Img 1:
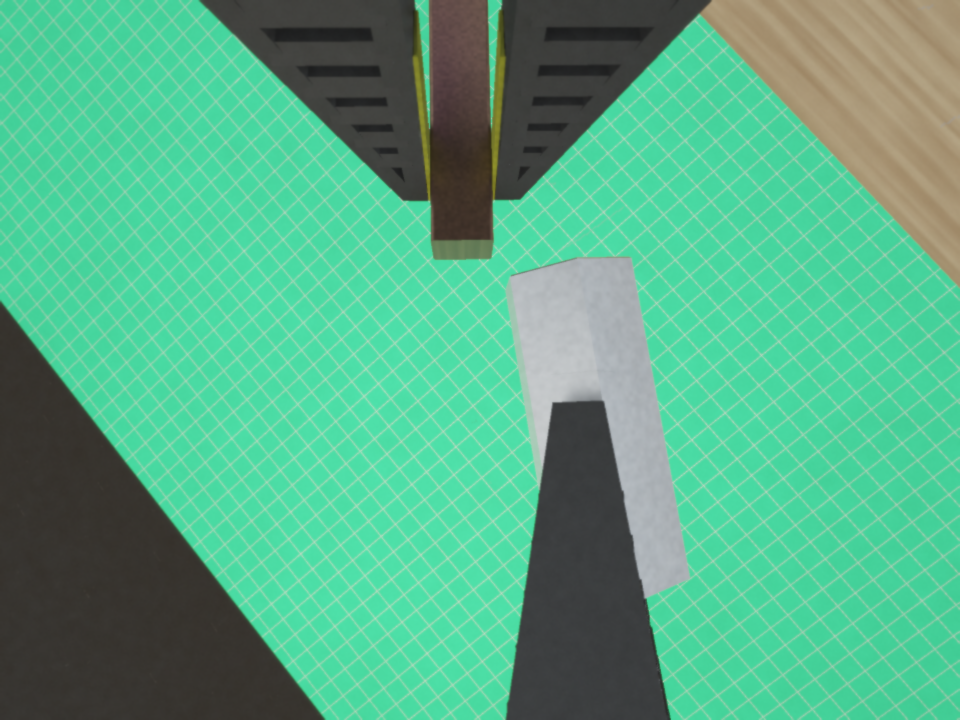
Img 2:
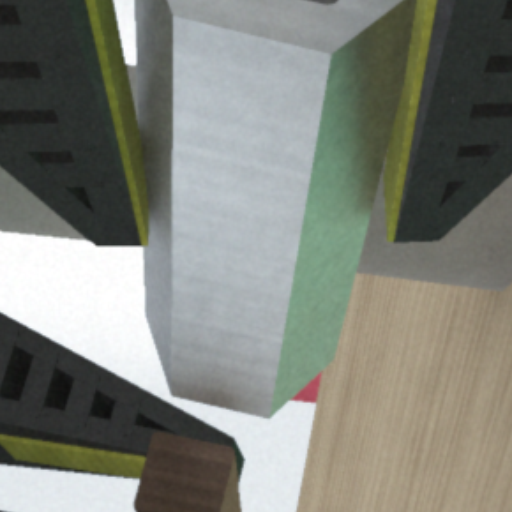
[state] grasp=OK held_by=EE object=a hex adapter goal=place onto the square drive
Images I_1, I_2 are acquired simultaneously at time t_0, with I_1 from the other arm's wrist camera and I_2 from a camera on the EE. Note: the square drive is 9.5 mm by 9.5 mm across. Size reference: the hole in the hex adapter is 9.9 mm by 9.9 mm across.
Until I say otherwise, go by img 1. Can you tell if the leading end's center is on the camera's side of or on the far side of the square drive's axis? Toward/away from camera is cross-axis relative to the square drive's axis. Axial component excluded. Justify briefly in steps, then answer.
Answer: Img 1: leading end at (564,273), square drive at (462,250)
Img 2: leading end at (239,339), square drive at (184,478)
Let g be the gap along the axis, d the offset away from img 1's camera, and s the offset to the right in img 1
s ≈ 16.1 mm
In img 1 it looks 3.7 mm out along the axis: 0.95 g + 0.31 d - 0.03 s = 3.7
In img 2 it looks 9.8 mm across the axis (right is positive): 0.92 d + 0.38 s = 9.8
Solving: g = 3.1 mm, d = 4.0 mm
Final answer: Far side
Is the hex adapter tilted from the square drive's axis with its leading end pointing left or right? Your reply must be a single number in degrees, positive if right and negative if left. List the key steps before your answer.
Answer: Leading end at (564,273)
20 mm back along its center line: (586,396)
If it were straight, that would be at (569,397)
The difference has a component of 17.6 px right
At about 6.42 px/mm, that's 17.6 / 6.42 = 2.7 mm
Its back end leans asin(2.7 / 20) = 8° that way, so its leading end points left
Final answer: -8
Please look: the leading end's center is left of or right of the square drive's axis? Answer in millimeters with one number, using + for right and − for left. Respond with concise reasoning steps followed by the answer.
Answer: Leading end at (564,273), square drive at (462,250)
Gap along the axis ≈ 3.1 mm
Pushed straight on, it lands at (563,254)
Its miss has a component of 101.4 px right
Scale that way ≈ 6.31 px/mm
Offset = 101.4 / 6.31 = 16.1 mm
Final answer: 16.1
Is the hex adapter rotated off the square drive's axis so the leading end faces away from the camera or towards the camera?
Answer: Towards
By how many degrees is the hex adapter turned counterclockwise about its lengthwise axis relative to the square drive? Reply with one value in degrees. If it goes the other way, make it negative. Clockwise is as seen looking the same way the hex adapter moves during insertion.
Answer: 0
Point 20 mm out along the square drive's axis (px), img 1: (464,377)
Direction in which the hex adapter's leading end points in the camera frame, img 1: [-0.16, -0.98, 0.07]
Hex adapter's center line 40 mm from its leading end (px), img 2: (270,43)
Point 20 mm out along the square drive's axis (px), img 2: (165,404)
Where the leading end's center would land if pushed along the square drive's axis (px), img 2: (240,351)
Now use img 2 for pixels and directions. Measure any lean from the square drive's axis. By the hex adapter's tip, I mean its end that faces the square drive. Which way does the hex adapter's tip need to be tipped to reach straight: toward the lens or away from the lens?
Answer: Away from the lens, by 6°.
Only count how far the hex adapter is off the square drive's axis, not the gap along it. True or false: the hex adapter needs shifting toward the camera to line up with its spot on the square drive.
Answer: True
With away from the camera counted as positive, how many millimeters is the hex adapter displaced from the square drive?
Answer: 14.3 mm
